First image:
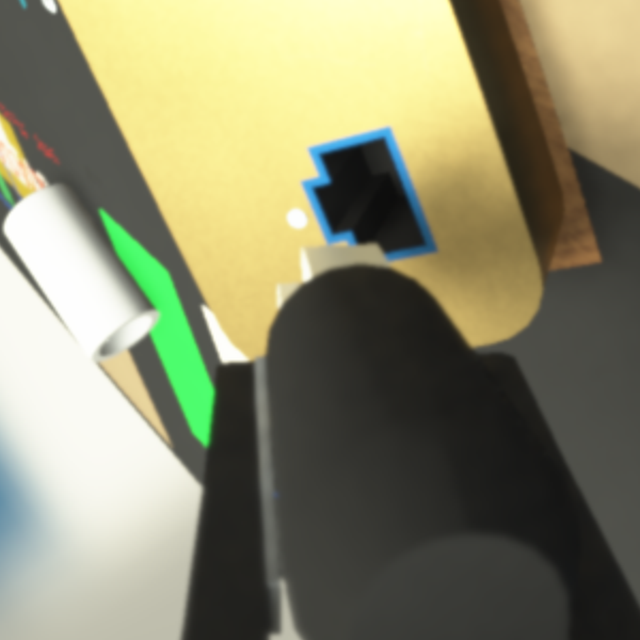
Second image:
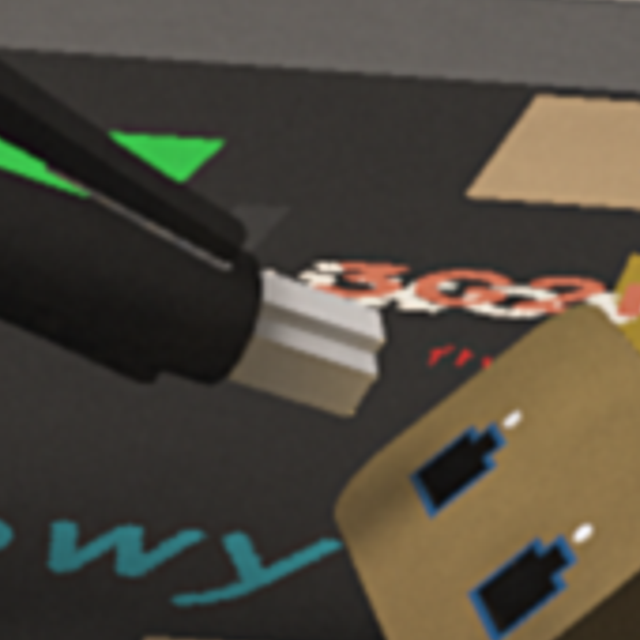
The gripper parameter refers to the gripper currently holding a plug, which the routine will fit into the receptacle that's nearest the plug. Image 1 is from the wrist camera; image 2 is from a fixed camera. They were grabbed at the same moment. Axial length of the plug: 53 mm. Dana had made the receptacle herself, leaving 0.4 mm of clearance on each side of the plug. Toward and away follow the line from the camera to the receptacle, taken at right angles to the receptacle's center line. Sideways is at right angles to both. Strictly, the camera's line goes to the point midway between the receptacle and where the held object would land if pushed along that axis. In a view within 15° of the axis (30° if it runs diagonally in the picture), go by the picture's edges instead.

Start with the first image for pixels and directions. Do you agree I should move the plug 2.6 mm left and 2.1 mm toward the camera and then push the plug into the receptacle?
Not yet. Swing the plug's rear end 12° left and 27° away from the camera, pivoting on its tip. Twist it 20° counterclockwise, as seen from its rear end. Then make that move, and slide it straight in.
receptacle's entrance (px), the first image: [373, 199]
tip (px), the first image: [339, 308]
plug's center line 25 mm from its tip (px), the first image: [375, 406]
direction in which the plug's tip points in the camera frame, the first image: [-0.11, -0.37, 0.92]
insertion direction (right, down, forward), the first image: [0.29, -0.61, 0.74]
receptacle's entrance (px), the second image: [452, 471]
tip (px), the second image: [358, 361]
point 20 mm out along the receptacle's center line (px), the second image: [339, 340]
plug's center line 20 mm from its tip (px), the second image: [190, 306]
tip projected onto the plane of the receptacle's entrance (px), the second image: [445, 462]
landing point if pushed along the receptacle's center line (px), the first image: [386, 227]
